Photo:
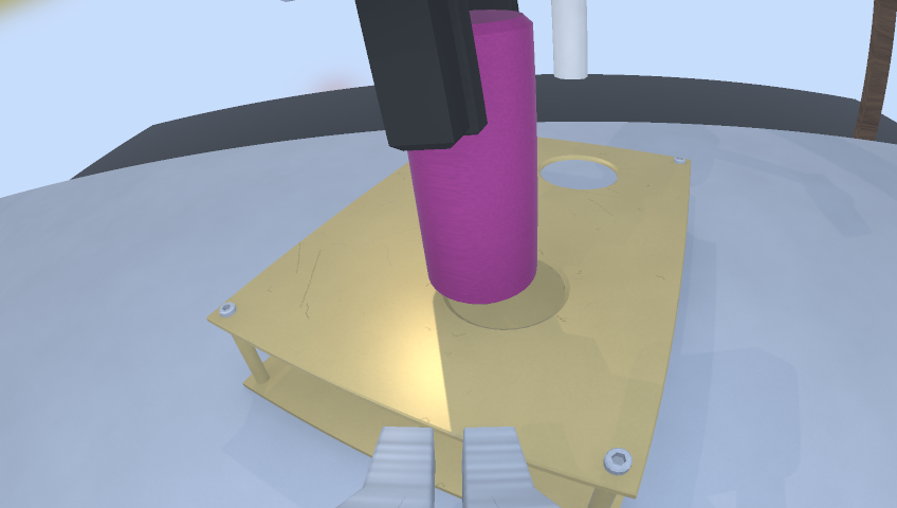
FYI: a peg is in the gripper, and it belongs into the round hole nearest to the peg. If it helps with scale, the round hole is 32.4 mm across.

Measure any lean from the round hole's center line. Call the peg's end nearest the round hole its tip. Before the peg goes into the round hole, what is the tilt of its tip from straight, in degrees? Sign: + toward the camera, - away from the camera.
-3°
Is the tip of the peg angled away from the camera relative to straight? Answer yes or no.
yes
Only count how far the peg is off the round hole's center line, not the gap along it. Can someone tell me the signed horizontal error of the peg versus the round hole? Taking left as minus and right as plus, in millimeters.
-6.2 mm
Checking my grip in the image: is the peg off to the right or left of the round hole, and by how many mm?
Left, 6.2 mm
